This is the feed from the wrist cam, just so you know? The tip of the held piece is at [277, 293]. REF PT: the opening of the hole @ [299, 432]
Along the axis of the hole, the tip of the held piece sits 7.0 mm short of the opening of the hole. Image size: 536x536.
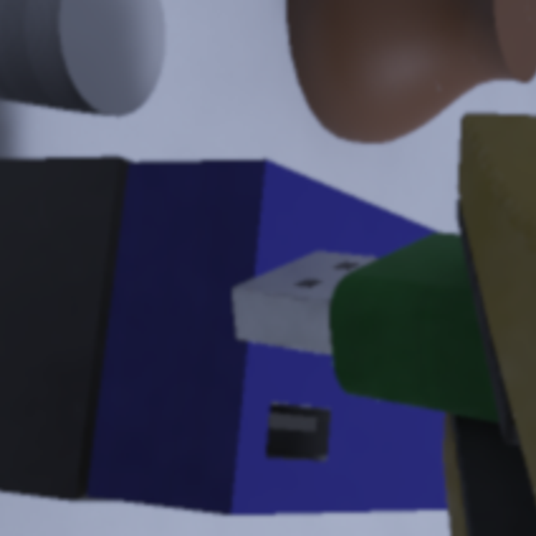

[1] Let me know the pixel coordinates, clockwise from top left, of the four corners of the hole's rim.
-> [270, 401], [331, 408], [327, 461], [264, 458]
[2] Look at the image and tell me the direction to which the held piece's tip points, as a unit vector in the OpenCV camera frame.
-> [-0.79, 0.00, 0.61]
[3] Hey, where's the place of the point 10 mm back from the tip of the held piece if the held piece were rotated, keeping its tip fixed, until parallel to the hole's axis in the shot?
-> [381, 297]
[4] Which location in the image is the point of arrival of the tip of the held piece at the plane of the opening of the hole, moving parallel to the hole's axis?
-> [209, 291]
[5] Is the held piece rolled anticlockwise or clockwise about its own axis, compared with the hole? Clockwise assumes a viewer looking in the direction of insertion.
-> anticlockwise
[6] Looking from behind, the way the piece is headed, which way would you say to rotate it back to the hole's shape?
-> Clockwise.
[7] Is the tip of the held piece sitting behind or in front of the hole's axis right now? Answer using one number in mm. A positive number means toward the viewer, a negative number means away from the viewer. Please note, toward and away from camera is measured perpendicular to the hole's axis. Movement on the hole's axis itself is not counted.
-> 18.3
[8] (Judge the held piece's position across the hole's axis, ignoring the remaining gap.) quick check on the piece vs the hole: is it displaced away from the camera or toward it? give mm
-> toward the camera, 18.3 mm
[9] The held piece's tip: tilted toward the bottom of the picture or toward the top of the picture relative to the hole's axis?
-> up
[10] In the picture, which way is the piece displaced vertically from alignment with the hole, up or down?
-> Up
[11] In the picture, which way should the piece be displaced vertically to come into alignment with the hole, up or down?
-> Down
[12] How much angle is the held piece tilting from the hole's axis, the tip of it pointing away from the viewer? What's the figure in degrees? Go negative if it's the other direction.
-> 8
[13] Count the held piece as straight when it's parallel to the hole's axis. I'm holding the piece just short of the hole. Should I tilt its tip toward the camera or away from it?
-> Toward the camera.
